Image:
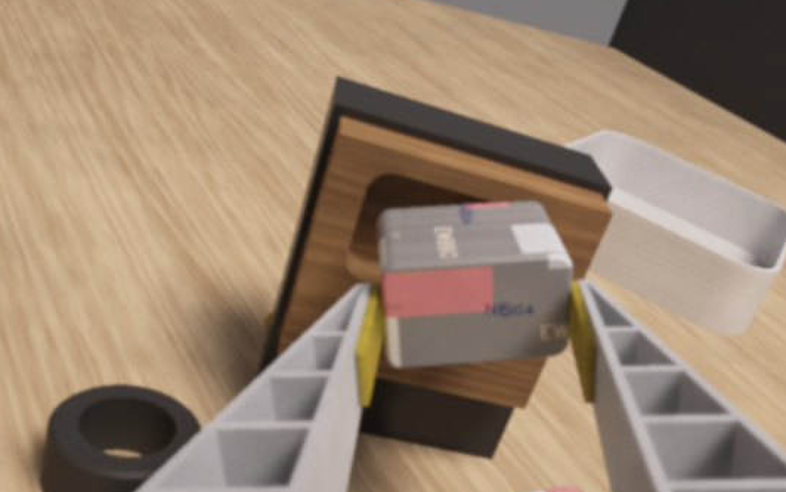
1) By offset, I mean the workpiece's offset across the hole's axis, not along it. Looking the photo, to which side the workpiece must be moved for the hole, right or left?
Left
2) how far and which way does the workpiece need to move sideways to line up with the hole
4 mm left
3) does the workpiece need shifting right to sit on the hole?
no
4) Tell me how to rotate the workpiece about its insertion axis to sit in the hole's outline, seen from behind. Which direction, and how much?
Clockwise, 20 degrees
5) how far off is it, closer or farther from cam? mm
closer, 1 mm
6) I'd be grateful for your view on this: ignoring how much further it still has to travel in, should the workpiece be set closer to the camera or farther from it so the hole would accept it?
farther
